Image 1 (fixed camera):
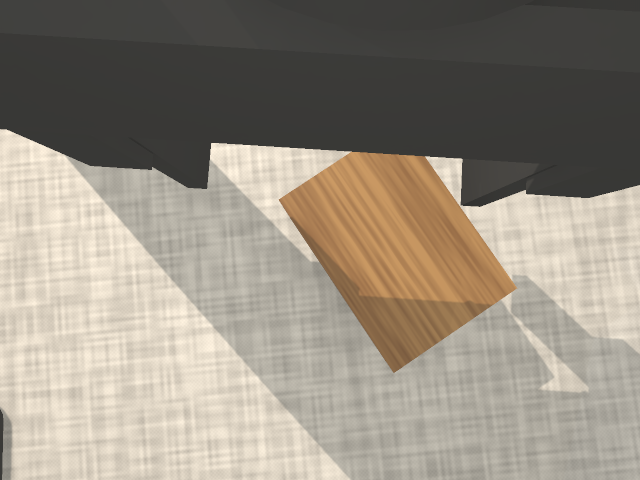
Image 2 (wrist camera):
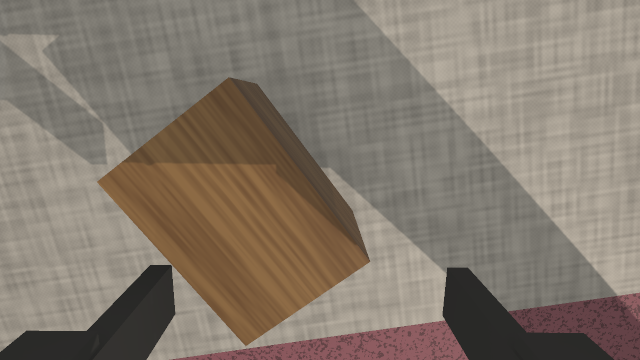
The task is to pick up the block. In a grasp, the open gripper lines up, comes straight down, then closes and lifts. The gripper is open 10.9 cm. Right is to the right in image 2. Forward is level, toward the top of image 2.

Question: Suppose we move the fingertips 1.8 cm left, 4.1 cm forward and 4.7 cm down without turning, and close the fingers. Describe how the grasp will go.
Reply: A finger hits the block on the way in.
